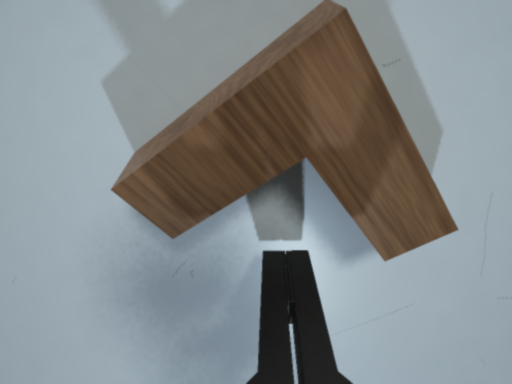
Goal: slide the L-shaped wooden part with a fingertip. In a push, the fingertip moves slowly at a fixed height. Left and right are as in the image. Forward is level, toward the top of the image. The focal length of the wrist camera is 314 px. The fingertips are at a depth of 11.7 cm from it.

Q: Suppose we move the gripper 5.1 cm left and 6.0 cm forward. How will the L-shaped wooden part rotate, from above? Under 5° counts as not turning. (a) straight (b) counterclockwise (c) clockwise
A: c

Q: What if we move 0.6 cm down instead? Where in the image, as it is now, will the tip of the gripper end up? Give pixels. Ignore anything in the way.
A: (283, 249)
